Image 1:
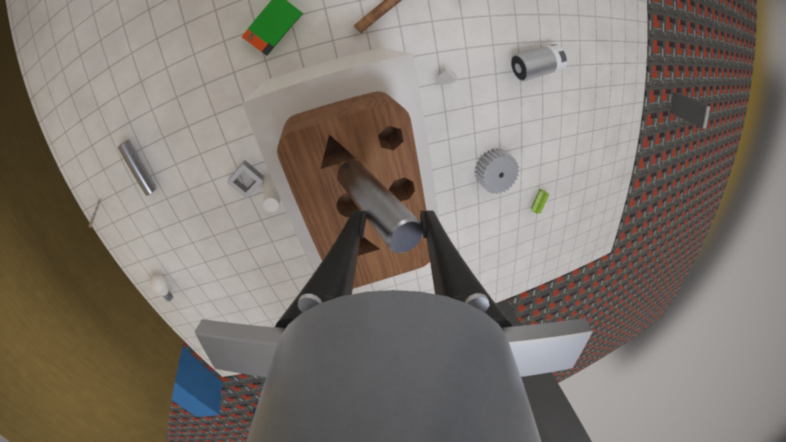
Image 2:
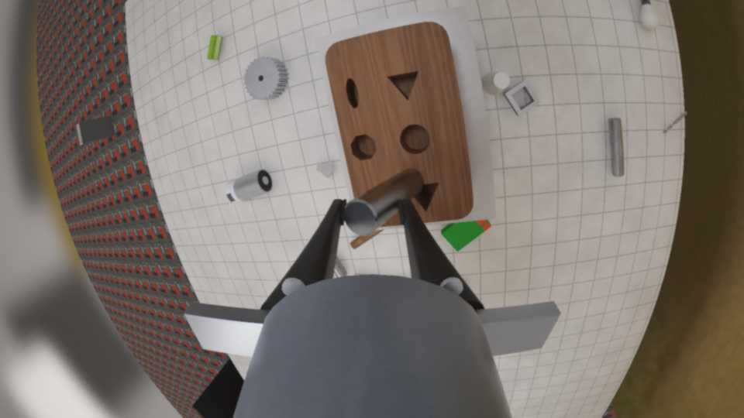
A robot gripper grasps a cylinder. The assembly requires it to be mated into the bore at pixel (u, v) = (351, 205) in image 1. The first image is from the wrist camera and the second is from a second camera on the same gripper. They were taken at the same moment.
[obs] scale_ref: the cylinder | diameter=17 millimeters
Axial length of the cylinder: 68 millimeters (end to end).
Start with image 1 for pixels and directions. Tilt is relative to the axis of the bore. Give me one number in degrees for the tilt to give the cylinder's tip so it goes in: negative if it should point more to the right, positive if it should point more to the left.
-13°

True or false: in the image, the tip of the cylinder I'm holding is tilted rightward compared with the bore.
False

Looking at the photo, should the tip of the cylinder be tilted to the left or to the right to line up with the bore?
To the right.

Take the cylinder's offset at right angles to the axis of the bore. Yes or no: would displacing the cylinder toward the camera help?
No

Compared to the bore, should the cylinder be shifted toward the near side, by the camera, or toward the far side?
Toward the far side, 25 mm.

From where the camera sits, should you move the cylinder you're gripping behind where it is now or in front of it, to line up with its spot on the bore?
Behind

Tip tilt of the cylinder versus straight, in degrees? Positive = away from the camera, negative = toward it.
-2°

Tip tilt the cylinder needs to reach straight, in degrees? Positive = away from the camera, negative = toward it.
+2°
